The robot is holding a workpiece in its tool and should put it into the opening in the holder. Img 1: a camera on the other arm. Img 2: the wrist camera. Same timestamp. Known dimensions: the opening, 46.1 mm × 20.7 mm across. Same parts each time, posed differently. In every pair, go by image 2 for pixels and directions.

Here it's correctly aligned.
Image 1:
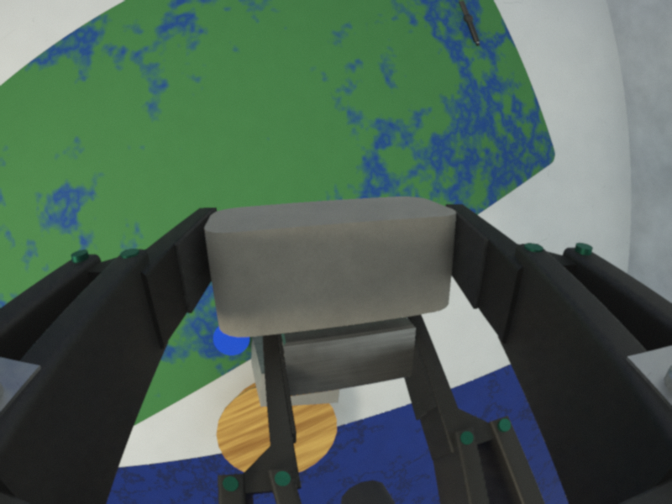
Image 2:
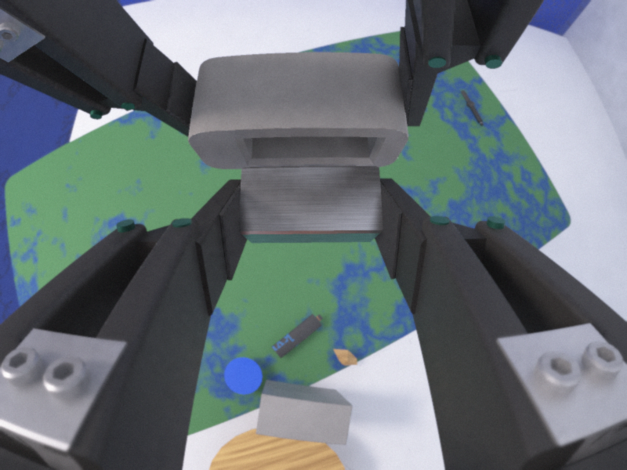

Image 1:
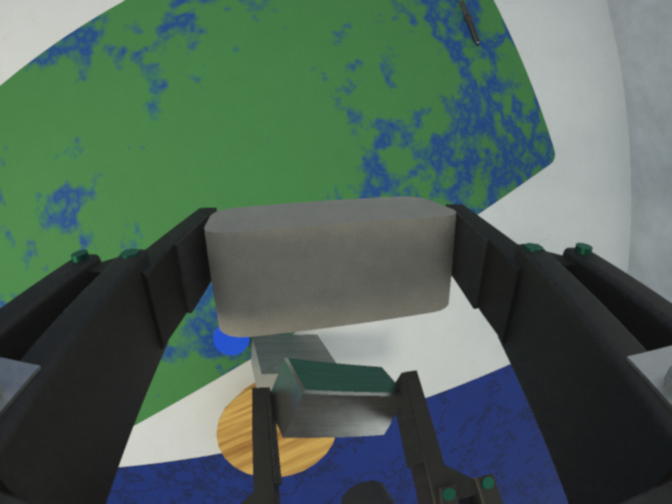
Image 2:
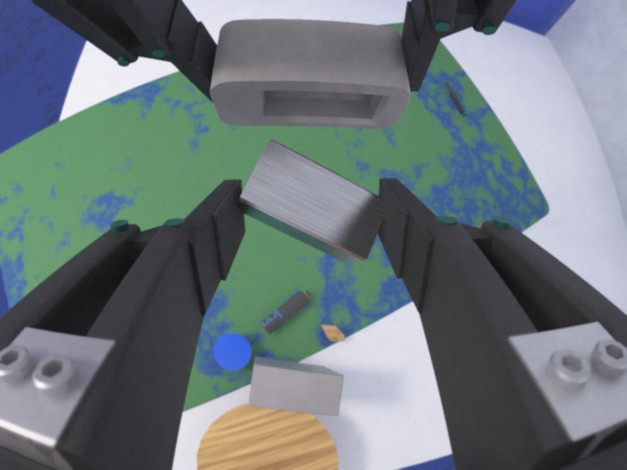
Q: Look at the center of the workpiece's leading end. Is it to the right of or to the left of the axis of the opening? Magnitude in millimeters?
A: Right, 0.5 mm
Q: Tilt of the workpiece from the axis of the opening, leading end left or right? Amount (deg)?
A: Right, 23.7 degrees
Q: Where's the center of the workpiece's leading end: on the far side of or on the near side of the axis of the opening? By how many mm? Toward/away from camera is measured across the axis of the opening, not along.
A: Near side, 4.2 mm
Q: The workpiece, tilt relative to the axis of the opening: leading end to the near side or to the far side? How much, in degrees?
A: Far side, 3.6 degrees
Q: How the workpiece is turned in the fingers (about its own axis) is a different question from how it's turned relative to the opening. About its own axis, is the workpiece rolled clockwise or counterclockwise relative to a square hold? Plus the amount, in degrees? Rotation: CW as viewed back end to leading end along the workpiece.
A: Clockwise, 17.0 degrees
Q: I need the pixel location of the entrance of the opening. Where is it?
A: (321, 108)
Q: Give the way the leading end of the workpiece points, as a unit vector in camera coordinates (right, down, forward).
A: [0.40, -0.90, 0.19]
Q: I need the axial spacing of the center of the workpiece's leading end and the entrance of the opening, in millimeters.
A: 30.4 mm
